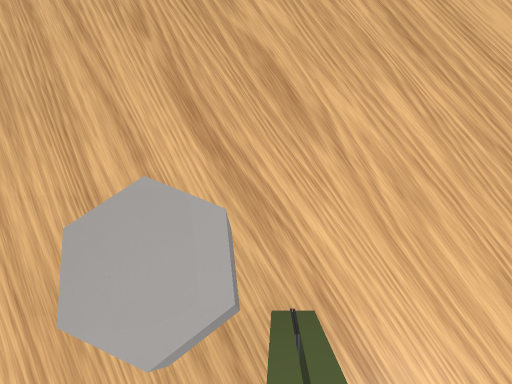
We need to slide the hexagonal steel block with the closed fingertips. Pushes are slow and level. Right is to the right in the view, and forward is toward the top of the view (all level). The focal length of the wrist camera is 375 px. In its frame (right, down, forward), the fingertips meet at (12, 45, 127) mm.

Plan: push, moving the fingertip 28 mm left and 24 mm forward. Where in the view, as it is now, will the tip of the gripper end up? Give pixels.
(212, 254)

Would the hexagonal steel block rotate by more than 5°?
Yes.
